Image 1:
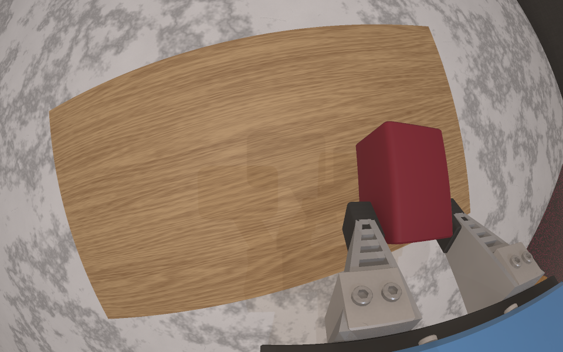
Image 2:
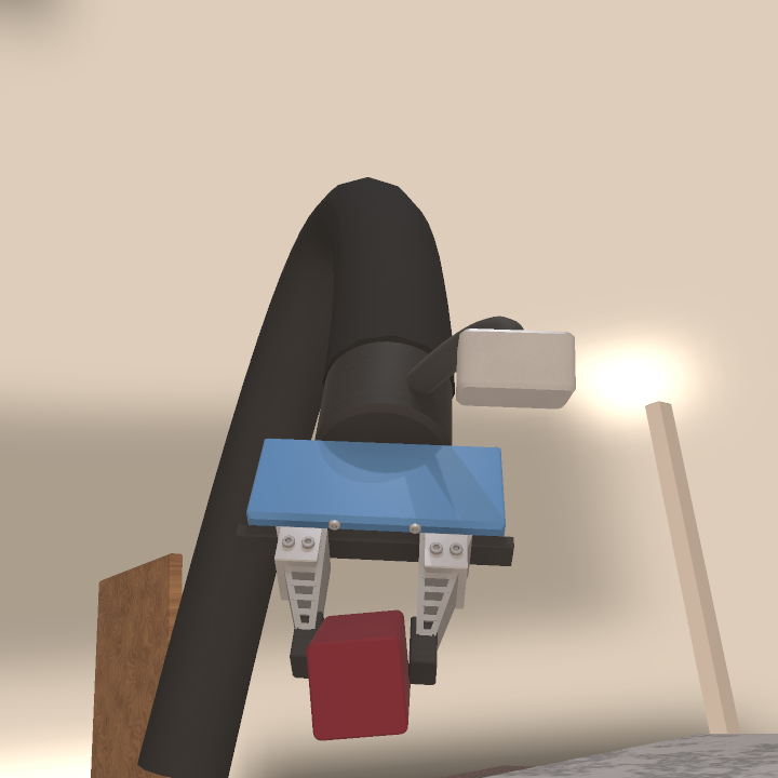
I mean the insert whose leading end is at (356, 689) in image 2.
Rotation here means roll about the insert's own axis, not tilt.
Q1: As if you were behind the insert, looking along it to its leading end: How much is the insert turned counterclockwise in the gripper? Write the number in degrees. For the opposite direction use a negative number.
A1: -8

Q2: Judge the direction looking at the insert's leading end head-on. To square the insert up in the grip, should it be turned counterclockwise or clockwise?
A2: clockwise

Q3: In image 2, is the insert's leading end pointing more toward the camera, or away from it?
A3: toward
